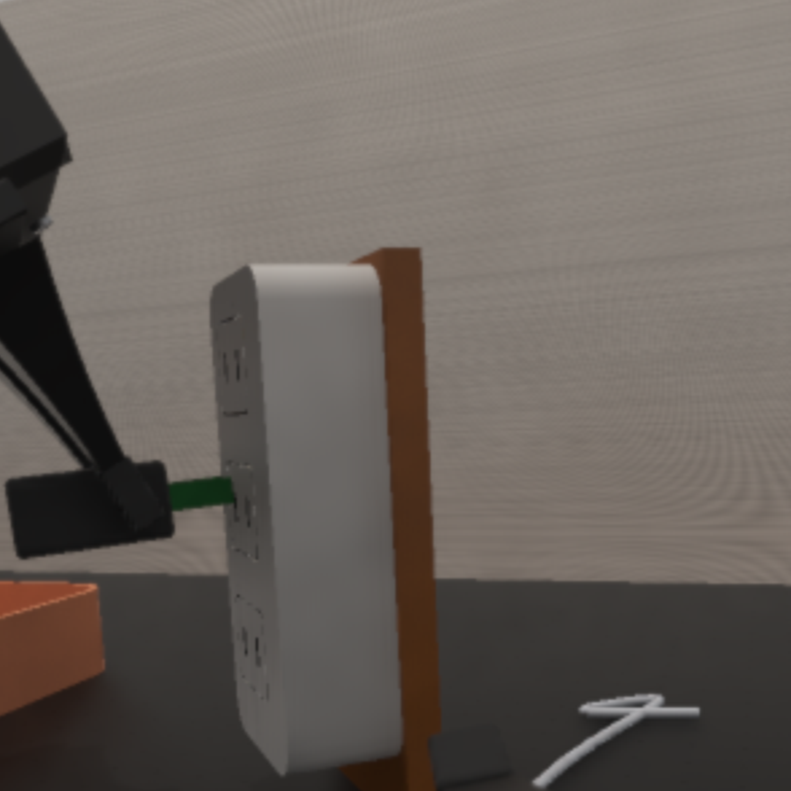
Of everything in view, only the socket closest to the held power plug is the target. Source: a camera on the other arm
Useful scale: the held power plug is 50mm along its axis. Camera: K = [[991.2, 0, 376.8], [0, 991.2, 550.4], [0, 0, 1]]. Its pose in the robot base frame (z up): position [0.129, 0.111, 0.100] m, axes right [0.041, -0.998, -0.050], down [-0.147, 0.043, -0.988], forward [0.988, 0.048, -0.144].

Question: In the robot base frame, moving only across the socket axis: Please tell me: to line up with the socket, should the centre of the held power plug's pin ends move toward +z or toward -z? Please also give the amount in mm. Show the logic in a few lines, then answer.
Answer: Move toward the bottom of the picture ≈ 5.2 mm, along [-0.08, -0.03, -1.00]
Move away from the viewer ≈ -3.3 mm, along [0.92, 0.39, -0.09]
z: 5.2 × -1.0 + -3.3 × -0.09 = -4.9 mm
Answer: 4.9 mm -z

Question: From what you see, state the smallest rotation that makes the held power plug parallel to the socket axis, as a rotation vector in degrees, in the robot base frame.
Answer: [3, 1, 2]

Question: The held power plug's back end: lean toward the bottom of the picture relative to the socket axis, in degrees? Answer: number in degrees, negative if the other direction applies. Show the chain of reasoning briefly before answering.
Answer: Tip at (228, 489)
30 mm back along its center line: (100, 506)
If it were straight, that would be at (100, 499)
The difference has a component of 7.3 px toward the bottom of the picture
At about 4.33 px/mm, that's 7.3 / 4.33 = 1.7 mm
Its back end leans asin(1.7 / 30) = 3° that way, so its tip points toward the top of the picture
Answer: 3

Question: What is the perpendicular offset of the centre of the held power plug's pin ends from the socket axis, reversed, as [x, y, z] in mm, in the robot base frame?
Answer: [-3.4, -1.5, -4.9]
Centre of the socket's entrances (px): (241, 509)
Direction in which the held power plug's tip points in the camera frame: [0.94, -0.15, 0.30]
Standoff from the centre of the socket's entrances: 2.1 mm
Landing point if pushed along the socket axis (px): (236, 488)
